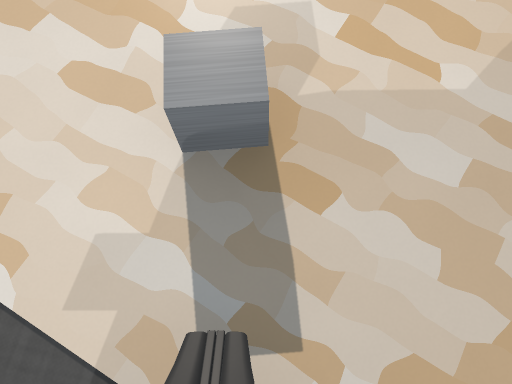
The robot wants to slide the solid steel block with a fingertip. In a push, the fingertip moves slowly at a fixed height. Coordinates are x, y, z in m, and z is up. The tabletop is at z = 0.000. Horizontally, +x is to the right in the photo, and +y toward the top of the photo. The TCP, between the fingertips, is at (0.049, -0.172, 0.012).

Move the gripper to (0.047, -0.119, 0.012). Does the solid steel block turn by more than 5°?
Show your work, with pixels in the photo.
The push goes from (217, 341) to (217, 118).
In the photo, it goes mostly up.
The center of mass is at (219, 93).
The push's line passes through the center of mass.
Pushing up, through the center of mass, slides it with almost no turn.
Answer: No.

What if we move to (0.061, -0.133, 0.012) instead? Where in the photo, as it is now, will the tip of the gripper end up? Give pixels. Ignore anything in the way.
(271, 170)

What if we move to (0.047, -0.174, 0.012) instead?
(208, 351)
